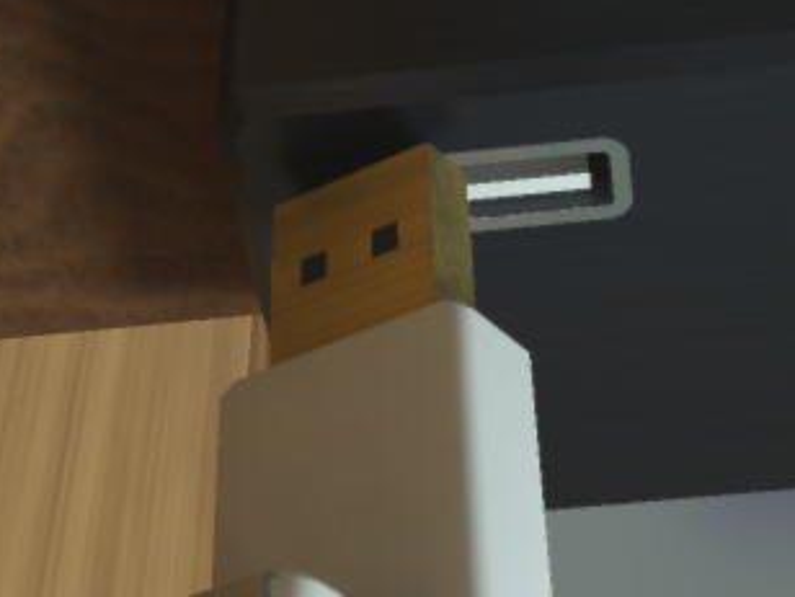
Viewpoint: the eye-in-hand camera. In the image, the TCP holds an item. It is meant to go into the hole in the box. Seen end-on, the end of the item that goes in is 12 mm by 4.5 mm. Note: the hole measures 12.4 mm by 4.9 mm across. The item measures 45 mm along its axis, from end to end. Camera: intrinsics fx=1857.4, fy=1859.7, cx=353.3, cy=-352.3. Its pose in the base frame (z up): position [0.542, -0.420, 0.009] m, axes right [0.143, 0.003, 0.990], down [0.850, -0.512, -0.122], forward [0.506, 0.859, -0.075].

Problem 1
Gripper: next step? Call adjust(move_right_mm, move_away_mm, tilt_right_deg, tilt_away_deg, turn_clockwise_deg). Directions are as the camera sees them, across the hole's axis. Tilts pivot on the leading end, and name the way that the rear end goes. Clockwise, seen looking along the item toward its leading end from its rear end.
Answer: adjust(9.3, 2.5, 0, -9, 27)
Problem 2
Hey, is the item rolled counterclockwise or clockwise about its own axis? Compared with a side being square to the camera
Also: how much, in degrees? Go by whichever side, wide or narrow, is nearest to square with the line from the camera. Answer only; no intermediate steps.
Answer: 35° counterclockwise
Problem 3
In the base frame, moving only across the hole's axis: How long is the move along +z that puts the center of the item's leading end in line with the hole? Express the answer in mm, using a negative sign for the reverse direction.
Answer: 9.1
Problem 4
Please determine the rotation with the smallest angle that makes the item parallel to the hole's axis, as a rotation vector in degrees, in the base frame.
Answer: [0, 0, -9]
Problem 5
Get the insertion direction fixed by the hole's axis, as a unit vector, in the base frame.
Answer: [0.00, 1.00, 0.00]
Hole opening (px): (515, 187)
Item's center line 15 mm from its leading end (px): (373, 418)
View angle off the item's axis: 56°
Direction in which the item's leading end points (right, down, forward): [-0.01, -0.65, 0.76]
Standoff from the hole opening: 2.0 mm
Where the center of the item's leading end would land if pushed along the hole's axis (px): (368, 165)
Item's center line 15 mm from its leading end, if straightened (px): (369, 393)
